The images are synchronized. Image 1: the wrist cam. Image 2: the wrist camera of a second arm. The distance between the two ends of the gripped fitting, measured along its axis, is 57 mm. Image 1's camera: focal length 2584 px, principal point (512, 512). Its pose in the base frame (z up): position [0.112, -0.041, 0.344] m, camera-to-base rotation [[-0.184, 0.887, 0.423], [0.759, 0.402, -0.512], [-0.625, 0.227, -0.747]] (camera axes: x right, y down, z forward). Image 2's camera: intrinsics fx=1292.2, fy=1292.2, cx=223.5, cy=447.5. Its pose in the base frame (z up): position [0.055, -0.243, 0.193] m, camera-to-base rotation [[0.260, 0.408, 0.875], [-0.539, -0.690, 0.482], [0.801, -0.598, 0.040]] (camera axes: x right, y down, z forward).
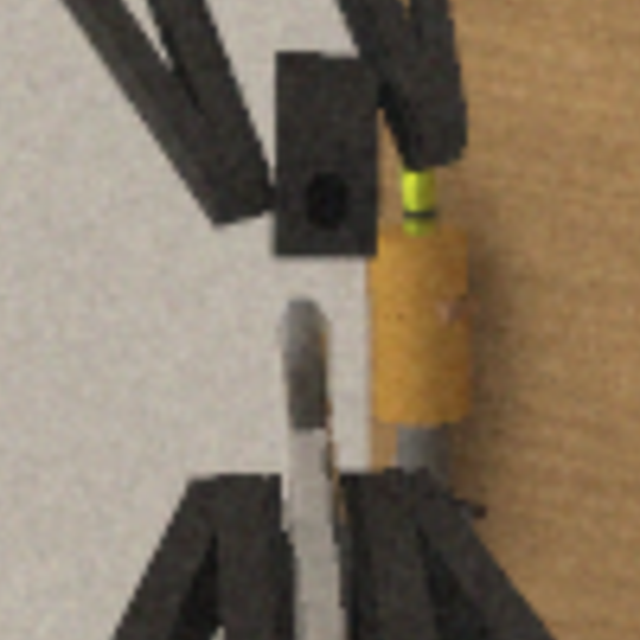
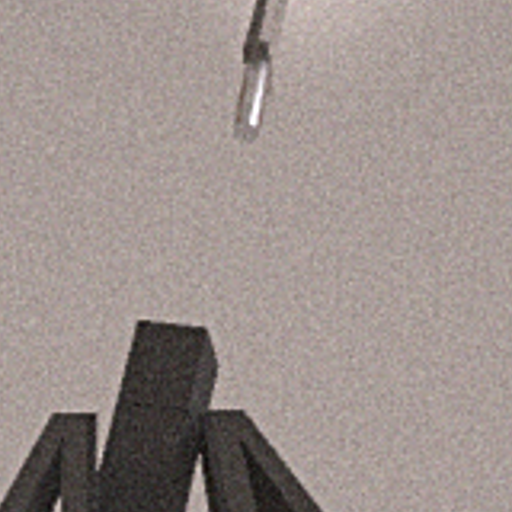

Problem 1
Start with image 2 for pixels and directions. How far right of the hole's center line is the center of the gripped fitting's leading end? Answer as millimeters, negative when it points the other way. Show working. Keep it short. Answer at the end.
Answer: Tip at (245, 132), hole at (179, 343)
Gap along the axis ≈ 28.3 mm
Pushed straight in, it lands at (195, 339)
Its miss has a component of 15.4 px right
Scale that way ≈ 8.88 px/mm
Offset = 15.4 / 8.88 = 1.7 mm
Answer: 1.7

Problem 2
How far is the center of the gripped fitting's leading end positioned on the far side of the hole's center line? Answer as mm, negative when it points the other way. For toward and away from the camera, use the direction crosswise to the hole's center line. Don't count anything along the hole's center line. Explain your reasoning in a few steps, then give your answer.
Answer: Image 2: tip at (245, 132), hole at (179, 343)
Image 1: tip at (300, 327), hole at (326, 201)
Let g be the gap along the axis, d the offset away from image 2's camera, and s the offset to the right in image 2
s ≈ 1.7 mm
In image 2 it looks 26.4 mm out along the axis: 0.9 g - 0.43 d = 26.4
In image 1 it looks 8.1 mm out along the axis: 0.33 g + 0.92 d + 0.19 s = 8.1
Solving: g = 28.5 mm, d = -1.8 mm
Answer: -1.8

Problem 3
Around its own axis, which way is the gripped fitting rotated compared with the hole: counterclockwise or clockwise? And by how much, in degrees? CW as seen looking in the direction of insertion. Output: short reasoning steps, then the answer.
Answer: Across its tip, its midline runs from (232, 131) to (258, 133)
Matched to the hole, that would run from (232, 131) to (257, 133)
So it's rolled about 2° counterclockwise
Answer: counterclockwise, 2°

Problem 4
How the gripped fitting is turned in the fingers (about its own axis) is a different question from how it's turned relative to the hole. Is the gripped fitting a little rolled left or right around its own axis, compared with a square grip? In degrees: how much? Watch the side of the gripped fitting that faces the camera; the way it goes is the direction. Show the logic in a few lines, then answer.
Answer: Across its tip, its midline runs from (232, 131) to (258, 133)
Square in the fingers, that would run from (232, 131) to (258, 133)
So it's rolled about 0°
Answer: 0°
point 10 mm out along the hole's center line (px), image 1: (328, 248)
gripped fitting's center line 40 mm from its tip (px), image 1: (321, 617)
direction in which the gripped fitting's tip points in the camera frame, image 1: [-0.10, -0.44, 0.89]
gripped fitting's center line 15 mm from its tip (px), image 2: (266, 32)
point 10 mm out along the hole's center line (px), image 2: (197, 267)
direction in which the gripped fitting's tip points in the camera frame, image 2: [-0.18, 0.91, -0.36]
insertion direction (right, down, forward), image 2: [-0.20, 0.91, -0.36]
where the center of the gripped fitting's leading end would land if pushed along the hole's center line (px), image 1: (298, 184)

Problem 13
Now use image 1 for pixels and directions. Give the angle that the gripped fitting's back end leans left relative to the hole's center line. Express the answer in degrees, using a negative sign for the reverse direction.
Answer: -1
